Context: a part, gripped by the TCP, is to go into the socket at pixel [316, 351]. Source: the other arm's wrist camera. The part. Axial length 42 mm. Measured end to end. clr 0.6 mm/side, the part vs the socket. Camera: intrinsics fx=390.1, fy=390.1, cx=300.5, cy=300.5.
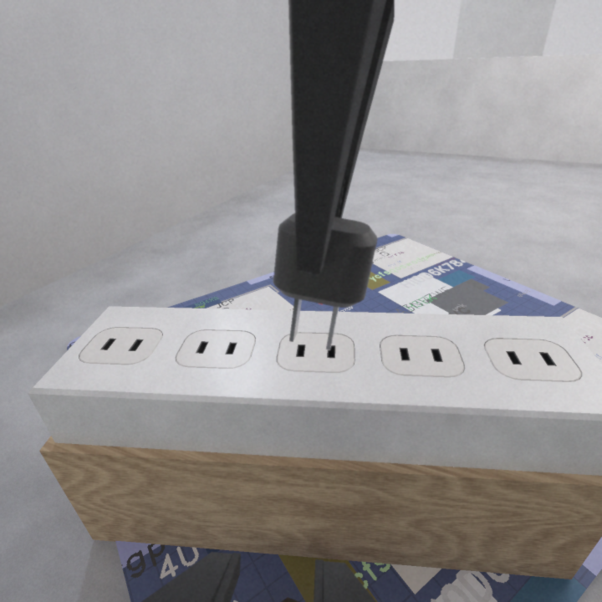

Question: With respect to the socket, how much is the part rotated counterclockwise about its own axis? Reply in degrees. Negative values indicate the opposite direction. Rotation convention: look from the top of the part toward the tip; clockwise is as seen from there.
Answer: -7
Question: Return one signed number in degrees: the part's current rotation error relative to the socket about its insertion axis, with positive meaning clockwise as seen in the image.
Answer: 7
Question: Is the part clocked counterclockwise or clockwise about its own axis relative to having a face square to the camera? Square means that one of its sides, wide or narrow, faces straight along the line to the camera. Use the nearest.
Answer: Clockwise
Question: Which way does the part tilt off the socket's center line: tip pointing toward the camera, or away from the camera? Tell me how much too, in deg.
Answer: Toward, 5°
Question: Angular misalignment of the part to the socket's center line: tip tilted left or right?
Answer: Left
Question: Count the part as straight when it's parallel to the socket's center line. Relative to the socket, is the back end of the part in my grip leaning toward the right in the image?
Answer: Yes
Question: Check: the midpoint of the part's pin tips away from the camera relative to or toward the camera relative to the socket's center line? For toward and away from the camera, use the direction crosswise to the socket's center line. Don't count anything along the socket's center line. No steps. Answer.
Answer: Toward
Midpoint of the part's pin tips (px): (311, 341)
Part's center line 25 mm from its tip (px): (321, 275)
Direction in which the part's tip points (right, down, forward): [-0.12, 0.89, 0.45]
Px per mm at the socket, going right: 2.4
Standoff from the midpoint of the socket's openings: 20.8 mm
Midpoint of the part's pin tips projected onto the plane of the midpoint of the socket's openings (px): (312, 386)
